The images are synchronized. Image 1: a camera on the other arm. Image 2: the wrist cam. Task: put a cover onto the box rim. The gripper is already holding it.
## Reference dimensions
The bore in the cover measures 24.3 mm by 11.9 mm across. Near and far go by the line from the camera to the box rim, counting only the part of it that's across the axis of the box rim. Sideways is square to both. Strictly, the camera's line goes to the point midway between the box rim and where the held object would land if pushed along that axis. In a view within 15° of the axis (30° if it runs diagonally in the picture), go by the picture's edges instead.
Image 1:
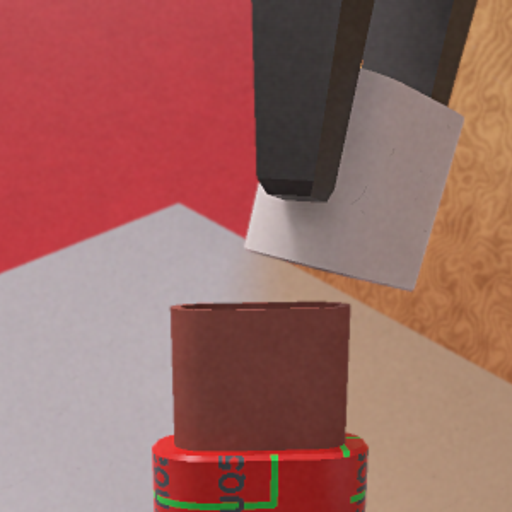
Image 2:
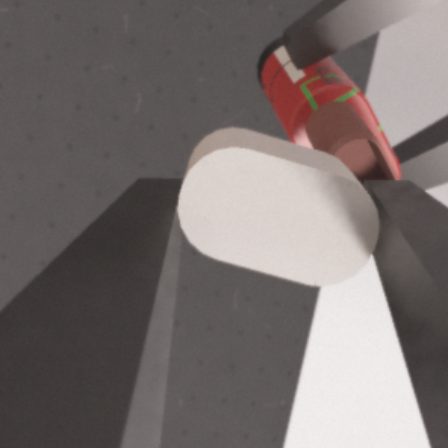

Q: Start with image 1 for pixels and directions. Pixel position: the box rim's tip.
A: [260, 305]

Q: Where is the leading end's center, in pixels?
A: [331, 271]

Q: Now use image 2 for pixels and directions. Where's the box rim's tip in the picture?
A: [370, 189]

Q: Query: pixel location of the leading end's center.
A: [271, 187]

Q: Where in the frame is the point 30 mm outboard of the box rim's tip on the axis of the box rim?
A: [426, 270]

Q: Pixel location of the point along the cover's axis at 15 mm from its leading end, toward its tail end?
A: [276, 206]

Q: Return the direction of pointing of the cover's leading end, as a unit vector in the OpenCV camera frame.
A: [-0.03, -0.23, 0.97]

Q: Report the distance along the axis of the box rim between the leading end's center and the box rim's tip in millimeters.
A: 3.2 mm

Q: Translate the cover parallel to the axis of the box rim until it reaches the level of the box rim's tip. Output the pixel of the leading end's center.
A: [268, 180]

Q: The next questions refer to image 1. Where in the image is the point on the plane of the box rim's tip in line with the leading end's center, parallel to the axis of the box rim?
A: [330, 295]

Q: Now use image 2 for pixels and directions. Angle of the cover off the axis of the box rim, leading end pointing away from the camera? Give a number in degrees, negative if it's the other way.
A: 14

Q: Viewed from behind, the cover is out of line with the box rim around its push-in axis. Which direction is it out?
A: Counterclockwise

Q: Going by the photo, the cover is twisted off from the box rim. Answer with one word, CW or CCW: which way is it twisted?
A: CCW

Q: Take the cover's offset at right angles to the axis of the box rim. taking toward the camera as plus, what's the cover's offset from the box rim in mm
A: +11.1 mm

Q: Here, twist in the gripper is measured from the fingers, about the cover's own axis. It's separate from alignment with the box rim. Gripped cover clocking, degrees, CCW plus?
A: -16°

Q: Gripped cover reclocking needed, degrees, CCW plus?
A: +16°

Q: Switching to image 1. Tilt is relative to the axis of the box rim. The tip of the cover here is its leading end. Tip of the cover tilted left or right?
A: Left

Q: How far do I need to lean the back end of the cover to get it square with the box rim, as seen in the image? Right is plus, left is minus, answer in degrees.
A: -14°

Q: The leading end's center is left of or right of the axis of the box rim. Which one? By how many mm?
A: 9.4 mm right
